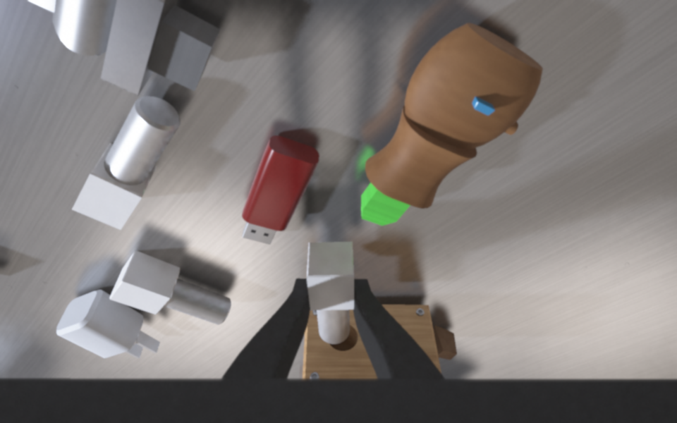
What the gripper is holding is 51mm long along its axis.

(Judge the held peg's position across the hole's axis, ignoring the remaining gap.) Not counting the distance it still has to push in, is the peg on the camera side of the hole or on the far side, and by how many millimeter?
On the camera side, 4.0 mm.
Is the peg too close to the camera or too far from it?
Too close
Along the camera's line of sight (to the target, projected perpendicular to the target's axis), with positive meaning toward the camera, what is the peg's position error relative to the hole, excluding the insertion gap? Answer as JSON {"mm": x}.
{"mm": 4.0}
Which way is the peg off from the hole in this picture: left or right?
left
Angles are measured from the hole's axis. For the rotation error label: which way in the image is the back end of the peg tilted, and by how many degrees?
Left, 3°
